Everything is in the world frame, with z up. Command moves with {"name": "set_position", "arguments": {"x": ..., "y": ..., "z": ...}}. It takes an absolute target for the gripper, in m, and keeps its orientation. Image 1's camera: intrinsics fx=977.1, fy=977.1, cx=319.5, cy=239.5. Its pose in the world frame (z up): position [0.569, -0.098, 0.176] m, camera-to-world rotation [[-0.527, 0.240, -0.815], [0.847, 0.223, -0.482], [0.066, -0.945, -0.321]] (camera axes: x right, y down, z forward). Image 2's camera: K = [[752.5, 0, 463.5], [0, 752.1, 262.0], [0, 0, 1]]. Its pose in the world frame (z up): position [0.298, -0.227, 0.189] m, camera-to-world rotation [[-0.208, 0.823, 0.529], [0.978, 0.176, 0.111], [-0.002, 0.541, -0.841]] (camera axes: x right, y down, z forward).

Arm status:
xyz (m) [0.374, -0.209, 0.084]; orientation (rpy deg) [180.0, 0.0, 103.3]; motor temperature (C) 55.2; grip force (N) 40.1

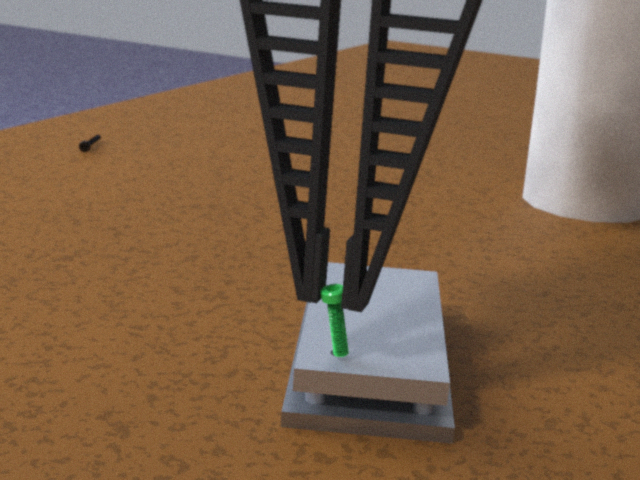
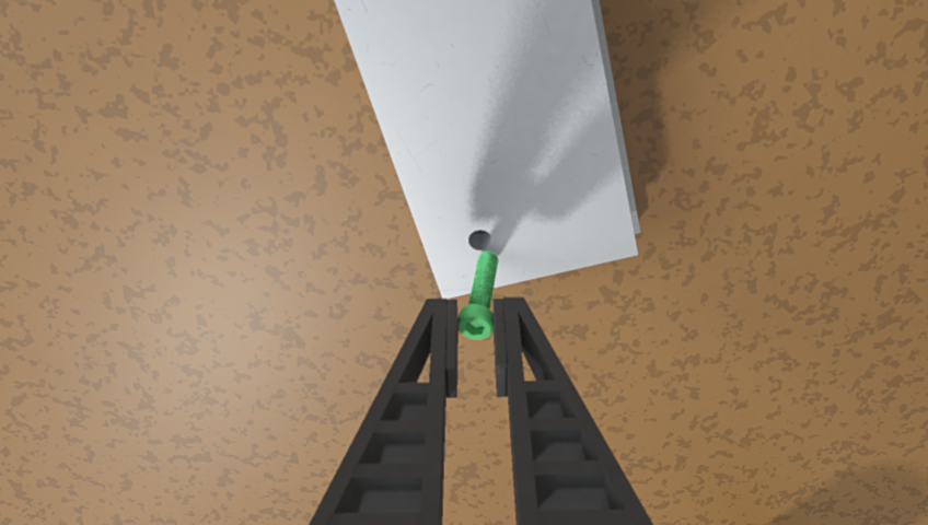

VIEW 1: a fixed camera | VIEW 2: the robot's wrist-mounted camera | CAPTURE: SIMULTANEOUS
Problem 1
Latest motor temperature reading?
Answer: 55.2 C
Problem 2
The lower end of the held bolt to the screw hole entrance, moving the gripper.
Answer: {"name": "set_position", "arguments": {"x": 0.371, "y": -0.211, "z": 0.082}}
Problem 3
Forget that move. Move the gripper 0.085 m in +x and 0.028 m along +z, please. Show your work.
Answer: Now at [0.374, -0.209, 0.084]
Move by [0.085, 0.000, 0.028]
x: 0.374 + 0.085 = 0.459
y: -0.209 + 0.000 = -0.209
z: 0.084 + 0.028 = 0.112
Answer: {"name": "set_position", "arguments": {"x": 0.459, "y": -0.209, "z": 0.112}}
